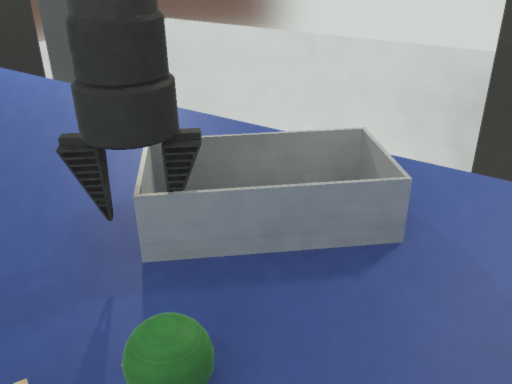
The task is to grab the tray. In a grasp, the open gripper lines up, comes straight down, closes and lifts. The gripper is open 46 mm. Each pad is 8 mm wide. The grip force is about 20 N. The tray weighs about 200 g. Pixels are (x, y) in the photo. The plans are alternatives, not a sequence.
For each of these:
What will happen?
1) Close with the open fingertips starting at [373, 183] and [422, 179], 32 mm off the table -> It's held firmly, and lifts cleanly.
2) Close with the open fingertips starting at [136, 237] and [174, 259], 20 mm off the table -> A finger hits the tray on the way in.
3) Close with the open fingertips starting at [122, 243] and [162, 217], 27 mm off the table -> It's held firmly, and lifts cleanly.
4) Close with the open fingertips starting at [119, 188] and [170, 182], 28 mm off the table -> It's held firmly, and lifts cleanly.
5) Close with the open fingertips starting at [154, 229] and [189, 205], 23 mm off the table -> A finger hits the tray on the way in.
